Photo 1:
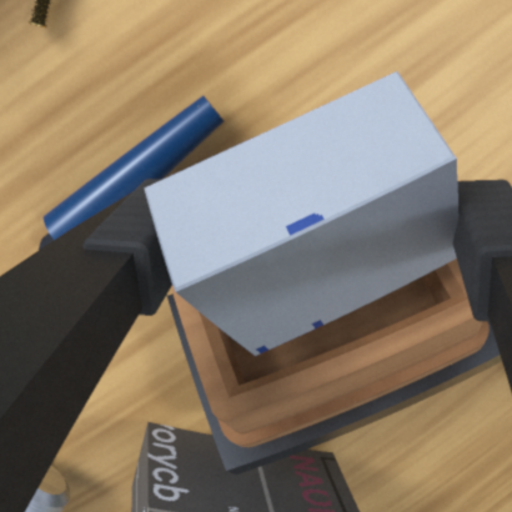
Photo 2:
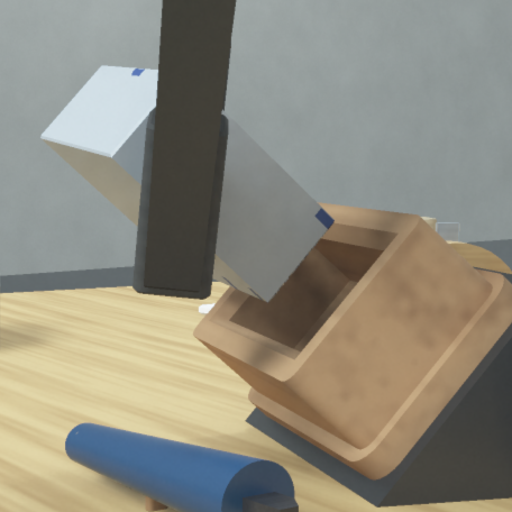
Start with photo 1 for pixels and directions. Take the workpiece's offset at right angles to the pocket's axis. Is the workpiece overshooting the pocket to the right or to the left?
right
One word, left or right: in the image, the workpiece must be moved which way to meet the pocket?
left
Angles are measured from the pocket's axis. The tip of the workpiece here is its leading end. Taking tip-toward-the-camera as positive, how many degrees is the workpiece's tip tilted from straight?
-2 degrees
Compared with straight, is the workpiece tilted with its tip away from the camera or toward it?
It's tilted with its tip away from the camera.
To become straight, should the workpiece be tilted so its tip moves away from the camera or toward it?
It should be tilted so its tip moves toward the camera.
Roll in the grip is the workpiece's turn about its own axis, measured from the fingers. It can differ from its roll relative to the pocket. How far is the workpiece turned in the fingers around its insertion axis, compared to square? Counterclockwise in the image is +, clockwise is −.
25°
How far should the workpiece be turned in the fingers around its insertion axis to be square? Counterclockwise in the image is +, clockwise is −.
-25°
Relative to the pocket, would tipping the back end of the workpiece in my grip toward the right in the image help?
Yes
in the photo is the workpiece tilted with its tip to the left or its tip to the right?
right
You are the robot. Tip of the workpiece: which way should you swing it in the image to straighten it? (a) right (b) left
b
